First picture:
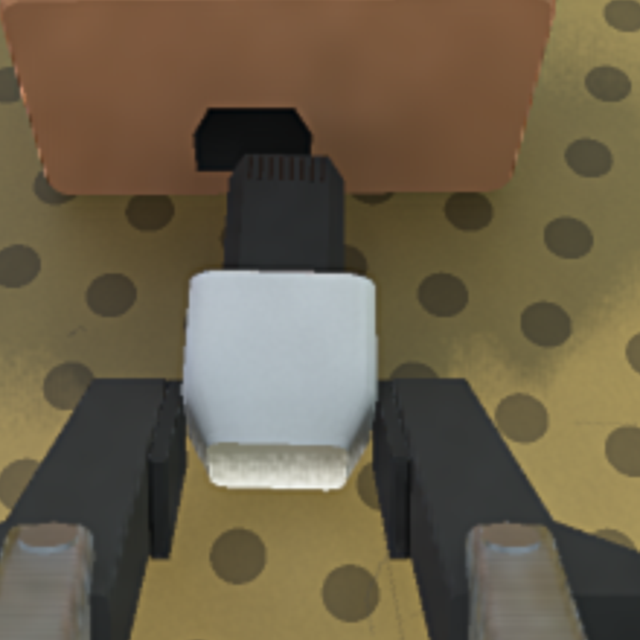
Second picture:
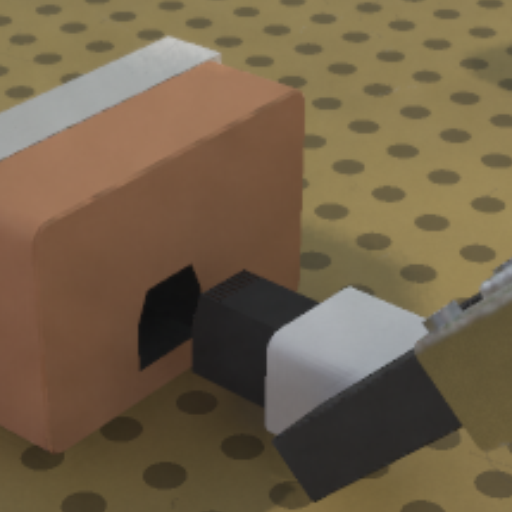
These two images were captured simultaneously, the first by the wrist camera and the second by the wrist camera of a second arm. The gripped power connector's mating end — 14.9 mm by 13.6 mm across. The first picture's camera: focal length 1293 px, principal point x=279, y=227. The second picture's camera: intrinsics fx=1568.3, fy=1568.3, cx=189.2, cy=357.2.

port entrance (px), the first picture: x=252, y=140
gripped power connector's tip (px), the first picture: x=286, y=184
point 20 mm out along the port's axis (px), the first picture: x=251, y=272
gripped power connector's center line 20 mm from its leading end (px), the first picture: x=282, y=322
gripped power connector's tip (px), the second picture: x=221, y=317
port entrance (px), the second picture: x=170, y=314
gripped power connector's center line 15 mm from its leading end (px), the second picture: x=293, y=350
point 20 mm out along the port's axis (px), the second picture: x=267, y=358
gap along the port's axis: 7.1 mm
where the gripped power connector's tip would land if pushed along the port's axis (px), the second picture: x=187, y=302
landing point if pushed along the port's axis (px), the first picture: x=286, y=139
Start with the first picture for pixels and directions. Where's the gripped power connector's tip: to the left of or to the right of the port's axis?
right
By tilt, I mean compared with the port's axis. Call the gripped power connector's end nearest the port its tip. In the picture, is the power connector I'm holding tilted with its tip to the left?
No
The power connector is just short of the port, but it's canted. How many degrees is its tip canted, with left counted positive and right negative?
-2.0°
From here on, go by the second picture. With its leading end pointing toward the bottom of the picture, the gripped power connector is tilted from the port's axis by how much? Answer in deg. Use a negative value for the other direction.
-0.9
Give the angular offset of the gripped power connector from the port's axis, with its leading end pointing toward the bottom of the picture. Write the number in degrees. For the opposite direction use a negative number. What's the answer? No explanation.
-0.9
